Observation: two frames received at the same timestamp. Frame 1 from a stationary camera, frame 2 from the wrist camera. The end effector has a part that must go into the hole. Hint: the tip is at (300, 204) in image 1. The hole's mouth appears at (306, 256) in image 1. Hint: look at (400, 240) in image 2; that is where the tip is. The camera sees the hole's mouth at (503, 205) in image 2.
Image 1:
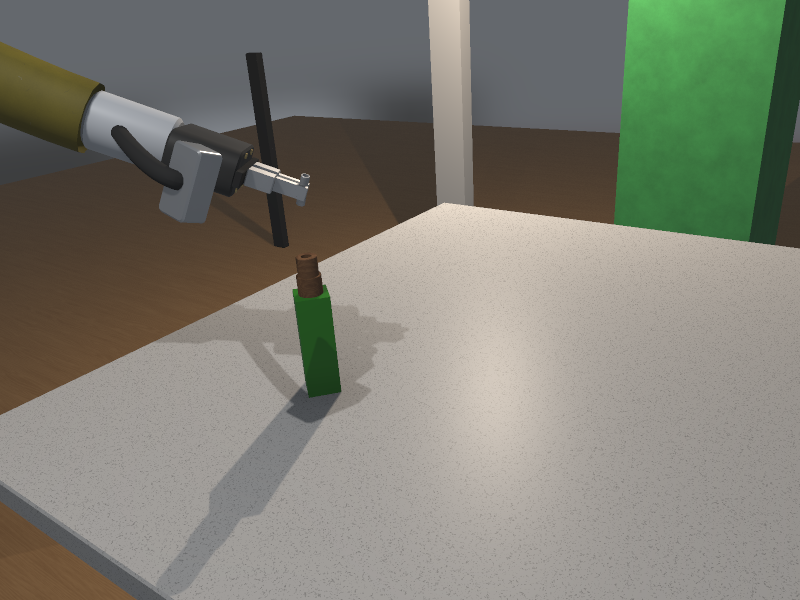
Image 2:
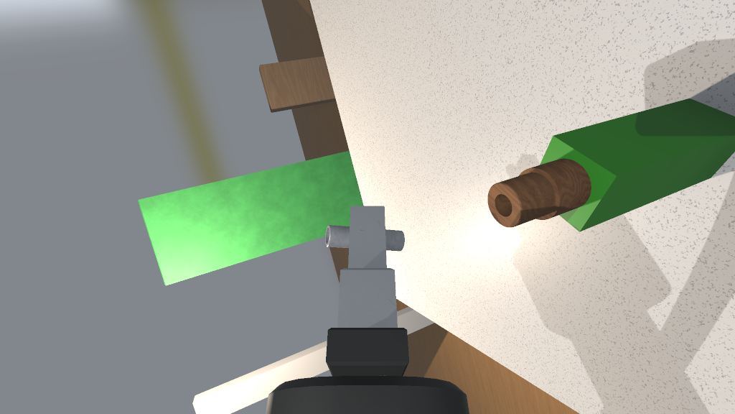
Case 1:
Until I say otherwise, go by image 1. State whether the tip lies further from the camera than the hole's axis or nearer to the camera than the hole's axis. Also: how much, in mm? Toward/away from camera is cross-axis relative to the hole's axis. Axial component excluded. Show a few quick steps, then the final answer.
Image 1: tip at (300, 204), hole at (306, 256)
Image 2: tip at (400, 240), hole at (503, 205)
Let g be the gap along the axis, d the offset away from image 1's camera, and s the offset to the right in image 1
s ≈ 1.0 mm
In image 1 it looks 48.4 mm out along the axis: 0.94 g + 0.33 d = 48.4
In image 2 it looks 0.1 mm across the axis (down is positive): 0.54 d - 0.84 s = 0.1
Solving: g = 50.9 mm, d = 1.7 mm
Final answer: 1.7 mm further
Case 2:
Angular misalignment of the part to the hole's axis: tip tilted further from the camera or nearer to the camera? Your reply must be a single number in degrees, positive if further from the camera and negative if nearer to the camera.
14
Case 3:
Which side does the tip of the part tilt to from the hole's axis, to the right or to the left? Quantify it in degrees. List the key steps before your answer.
Tip at (300, 204)
20 mm back along its center line: (303, 184)
If it were straight, that would be at (297, 182)
The difference has a component of 5.9 px to the right
At about 1.1 px/mm, that's 5.9 / 1.1 = 5.4 mm
Its back end leans asin(5.4 / 20) = 16° that way, so its tip points to the left
Final answer: 16 degrees left
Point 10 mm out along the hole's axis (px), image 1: (304, 246)
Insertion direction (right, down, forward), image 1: [0.06, 0.91, 0.41]
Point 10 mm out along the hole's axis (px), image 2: (485, 211)
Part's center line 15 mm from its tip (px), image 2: (364, 238)
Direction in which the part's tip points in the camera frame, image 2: [0.95, 0.09, 0.31]
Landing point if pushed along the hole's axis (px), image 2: (500, 206)
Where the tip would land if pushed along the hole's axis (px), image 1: (307, 255)
